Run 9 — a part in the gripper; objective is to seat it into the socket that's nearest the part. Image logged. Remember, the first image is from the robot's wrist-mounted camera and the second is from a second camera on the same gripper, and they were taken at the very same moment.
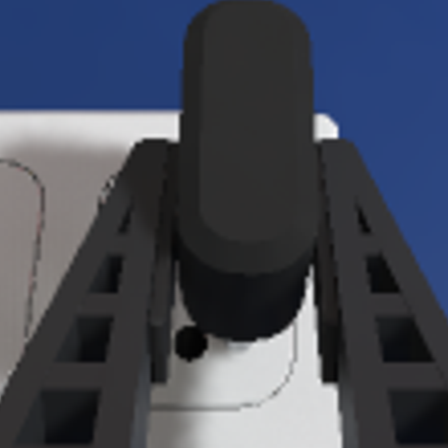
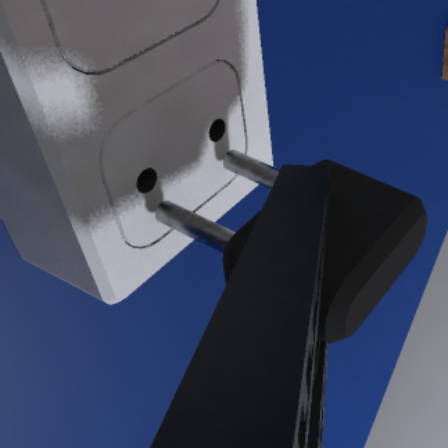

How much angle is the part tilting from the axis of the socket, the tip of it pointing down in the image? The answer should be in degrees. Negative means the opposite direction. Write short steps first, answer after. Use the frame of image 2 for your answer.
Tip at (196, 183)
30 mm back along its center line: (325, 242)
If it were straight, that would be at (325, 239)
The difference has a component of 3.3 px down in the image
At about 5.44 px/mm, that's 3.3 / 5.44 = 0.6 mm
Its back end leans asin(0.6 / 30) = 1° that way, so its tip points up in the image
=> -1
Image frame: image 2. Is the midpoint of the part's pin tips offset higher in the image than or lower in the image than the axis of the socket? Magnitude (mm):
4.1 mm lower
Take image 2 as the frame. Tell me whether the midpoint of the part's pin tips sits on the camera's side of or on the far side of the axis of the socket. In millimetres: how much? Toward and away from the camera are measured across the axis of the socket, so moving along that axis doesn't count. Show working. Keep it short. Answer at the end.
Image 2: tip at (196, 183), socket at (184, 154)
Image 1: tip at (238, 268), socket at (192, 274)
Let g be the gap along the axis, d the offset away from image 2's camera, and s the offset downward in image 2
s ≈ 4.1 mm
In image 2 it looks 4.2 mm out along the axis: 0.79 g + 0.61 d - 0.01 s = 4.2
In image 1 it looks 6.5 mm across the axis (right is positive): 0.82 d + 0.57 s = 6.5
Solving: g = 1.4 mm, d = 5.1 mm
=> 5.1 mm to the far side
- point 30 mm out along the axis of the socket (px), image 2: (317, 210)
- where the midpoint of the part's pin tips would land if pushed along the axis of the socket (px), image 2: (191, 180)
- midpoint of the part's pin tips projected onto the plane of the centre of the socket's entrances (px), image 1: (238, 272)
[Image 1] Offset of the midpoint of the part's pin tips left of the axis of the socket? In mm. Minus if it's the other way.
-6.6
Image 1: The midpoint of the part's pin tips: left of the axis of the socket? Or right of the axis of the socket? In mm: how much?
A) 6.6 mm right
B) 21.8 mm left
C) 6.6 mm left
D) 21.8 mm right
A
